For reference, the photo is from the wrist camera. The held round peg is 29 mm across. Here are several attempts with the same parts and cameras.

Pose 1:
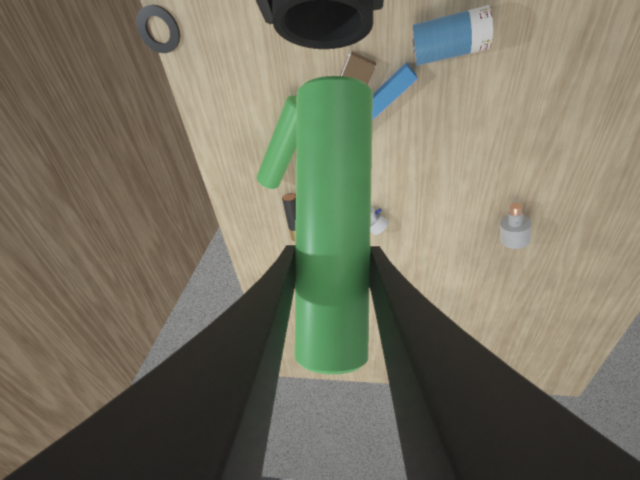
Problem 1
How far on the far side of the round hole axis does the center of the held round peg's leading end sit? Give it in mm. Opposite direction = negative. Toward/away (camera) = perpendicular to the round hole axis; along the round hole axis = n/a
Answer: 0.4

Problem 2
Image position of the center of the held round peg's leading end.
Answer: [334, 88]

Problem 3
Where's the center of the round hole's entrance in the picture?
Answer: [322, 25]

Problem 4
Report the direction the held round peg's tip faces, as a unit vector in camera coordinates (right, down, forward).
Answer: [0.01, -1.00, -0.04]

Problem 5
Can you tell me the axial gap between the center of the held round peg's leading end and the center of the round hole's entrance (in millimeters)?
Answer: 23.3

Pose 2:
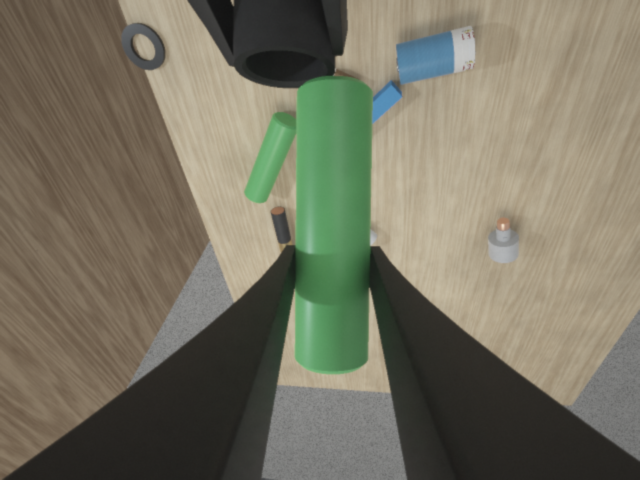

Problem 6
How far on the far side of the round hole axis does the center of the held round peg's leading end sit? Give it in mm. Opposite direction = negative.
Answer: 0.3

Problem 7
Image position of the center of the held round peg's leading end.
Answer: [334, 88]

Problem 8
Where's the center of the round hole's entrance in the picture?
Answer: [285, 70]

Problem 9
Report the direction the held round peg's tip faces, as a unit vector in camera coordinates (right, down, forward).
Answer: [0.01, -1.00, -0.04]

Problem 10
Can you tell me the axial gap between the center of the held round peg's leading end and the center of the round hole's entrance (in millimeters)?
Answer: 6.3

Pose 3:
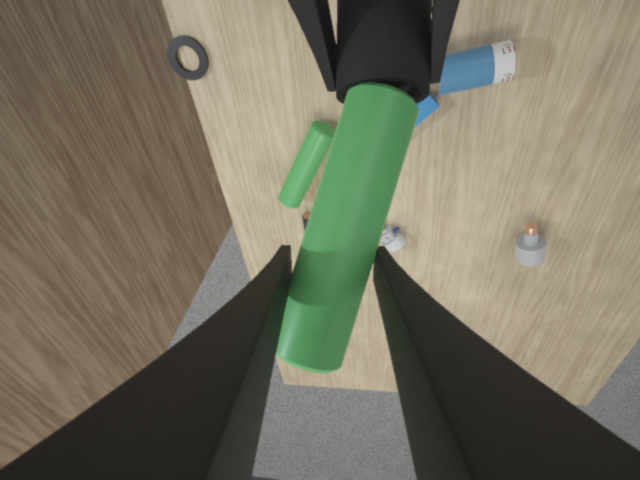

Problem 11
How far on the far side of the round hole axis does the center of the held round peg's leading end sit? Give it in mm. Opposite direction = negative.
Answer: -7.0

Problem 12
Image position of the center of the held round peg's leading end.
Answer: [384, 99]

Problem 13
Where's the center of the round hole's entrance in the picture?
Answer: [381, 95]

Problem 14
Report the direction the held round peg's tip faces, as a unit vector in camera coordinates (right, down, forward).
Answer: [0.29, -0.96, 0.01]

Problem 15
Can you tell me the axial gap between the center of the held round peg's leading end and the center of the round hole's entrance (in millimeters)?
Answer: 3.7

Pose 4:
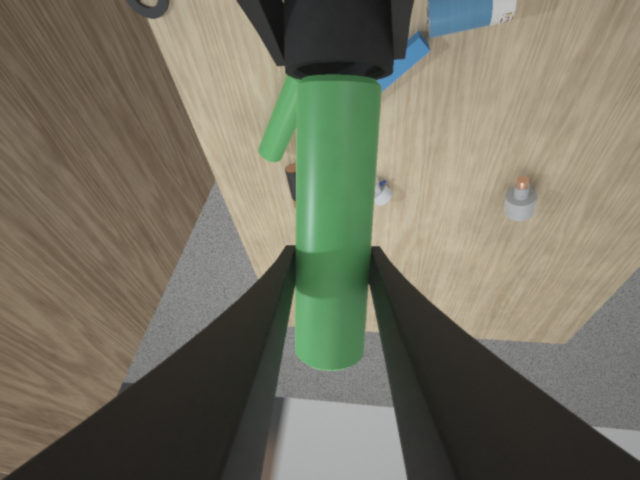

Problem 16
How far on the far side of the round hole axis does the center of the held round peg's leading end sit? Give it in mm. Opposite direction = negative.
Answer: -5.4

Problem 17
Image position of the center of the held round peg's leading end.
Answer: [339, 80]

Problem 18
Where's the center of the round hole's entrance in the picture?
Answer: [338, 73]

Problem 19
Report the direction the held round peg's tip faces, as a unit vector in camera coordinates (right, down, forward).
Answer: [0.03, -0.96, -0.28]

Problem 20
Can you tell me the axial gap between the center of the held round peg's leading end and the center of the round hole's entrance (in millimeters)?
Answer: 3.4

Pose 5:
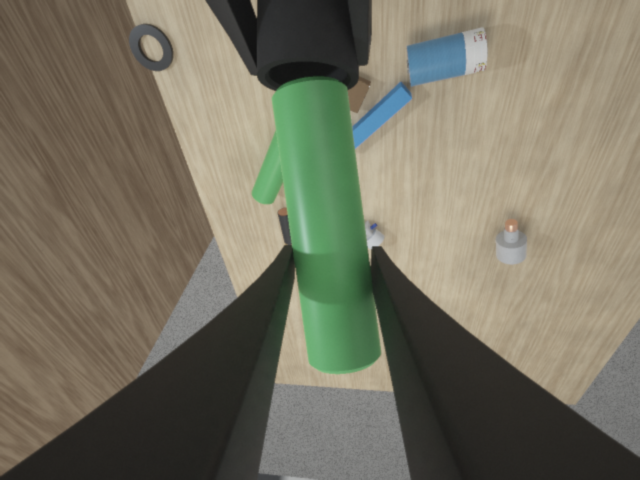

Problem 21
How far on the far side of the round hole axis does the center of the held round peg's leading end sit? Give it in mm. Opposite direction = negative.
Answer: 2.2

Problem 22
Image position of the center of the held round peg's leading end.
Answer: [308, 90]

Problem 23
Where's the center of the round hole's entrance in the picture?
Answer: [308, 79]

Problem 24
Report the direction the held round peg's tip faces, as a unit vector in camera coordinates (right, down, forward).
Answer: [-0.13, -0.99, -0.05]

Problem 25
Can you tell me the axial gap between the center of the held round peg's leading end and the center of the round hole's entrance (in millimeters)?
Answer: 3.0

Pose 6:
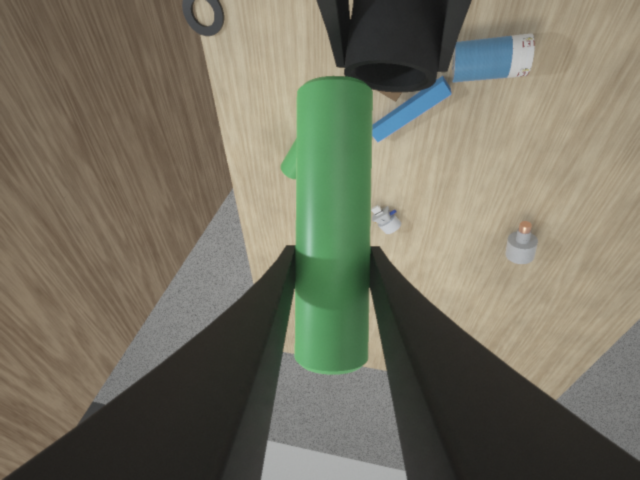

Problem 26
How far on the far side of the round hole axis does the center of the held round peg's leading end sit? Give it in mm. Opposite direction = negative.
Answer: -13.6

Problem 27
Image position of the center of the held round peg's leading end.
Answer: [334, 88]

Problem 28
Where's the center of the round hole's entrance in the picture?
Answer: [389, 78]

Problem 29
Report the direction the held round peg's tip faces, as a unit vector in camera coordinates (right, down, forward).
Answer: [0.01, -1.00, -0.04]

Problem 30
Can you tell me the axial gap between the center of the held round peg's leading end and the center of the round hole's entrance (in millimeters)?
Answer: 10.6

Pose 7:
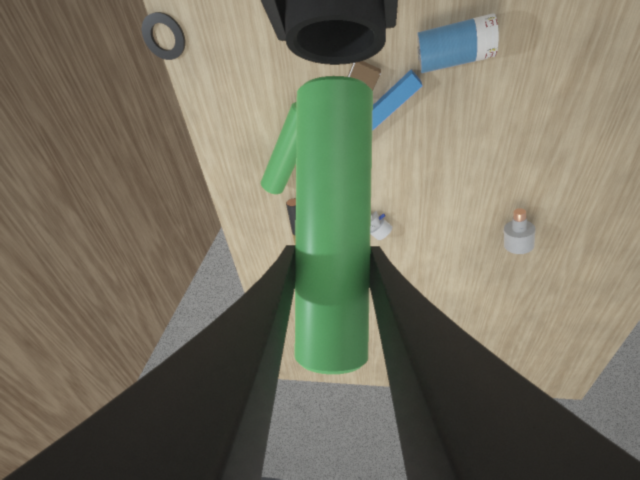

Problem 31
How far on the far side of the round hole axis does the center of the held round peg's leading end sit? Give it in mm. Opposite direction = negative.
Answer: 0.0

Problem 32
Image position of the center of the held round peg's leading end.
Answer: [334, 88]

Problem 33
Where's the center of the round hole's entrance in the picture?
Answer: [335, 43]

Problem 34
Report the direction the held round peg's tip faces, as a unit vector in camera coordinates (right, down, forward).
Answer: [0.01, -1.00, -0.04]

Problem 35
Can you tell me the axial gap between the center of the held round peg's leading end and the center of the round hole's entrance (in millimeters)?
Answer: 17.0

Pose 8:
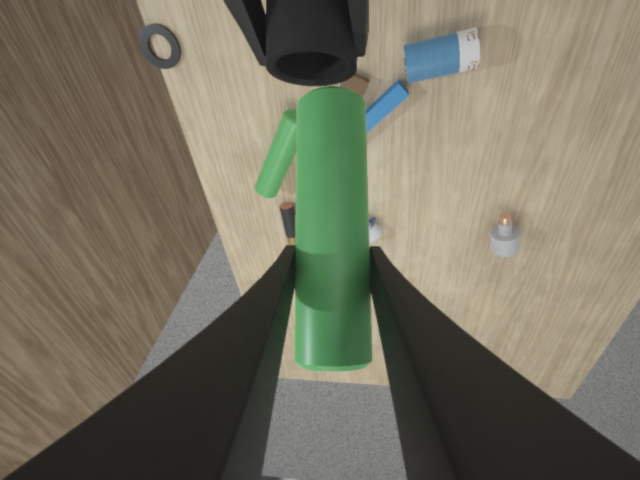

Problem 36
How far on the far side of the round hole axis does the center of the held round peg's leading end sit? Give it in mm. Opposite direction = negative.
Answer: 1.3

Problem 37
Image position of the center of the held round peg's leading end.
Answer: [331, 103]

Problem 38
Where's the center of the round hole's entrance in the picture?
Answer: [311, 69]

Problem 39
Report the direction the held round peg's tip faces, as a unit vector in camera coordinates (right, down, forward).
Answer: [-0.01, -0.98, 0.17]

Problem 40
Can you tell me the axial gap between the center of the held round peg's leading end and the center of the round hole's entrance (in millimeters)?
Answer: 13.3
